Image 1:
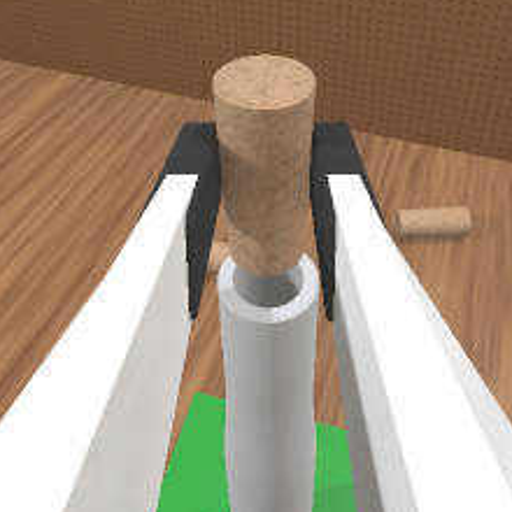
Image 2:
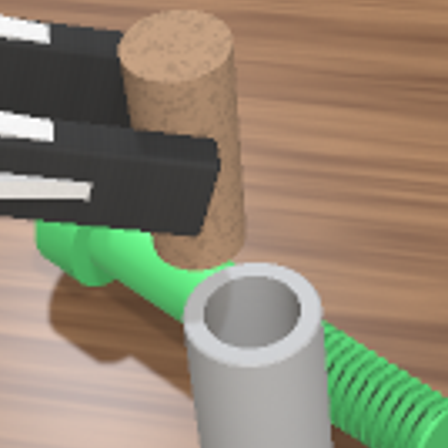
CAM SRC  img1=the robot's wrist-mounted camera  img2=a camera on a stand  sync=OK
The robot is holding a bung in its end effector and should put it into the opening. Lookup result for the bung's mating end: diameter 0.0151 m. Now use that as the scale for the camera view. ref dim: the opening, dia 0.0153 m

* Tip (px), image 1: [266, 246]
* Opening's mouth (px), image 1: [268, 277]
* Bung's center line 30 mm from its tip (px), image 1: [264, 116]
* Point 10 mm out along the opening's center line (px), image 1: [267, 245]
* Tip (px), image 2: [199, 236]
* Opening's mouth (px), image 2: [252, 311]
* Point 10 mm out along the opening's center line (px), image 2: [247, 265]
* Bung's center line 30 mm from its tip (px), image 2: [180, 83]
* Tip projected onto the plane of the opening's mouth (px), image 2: [209, 316]
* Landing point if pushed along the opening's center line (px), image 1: [267, 304]
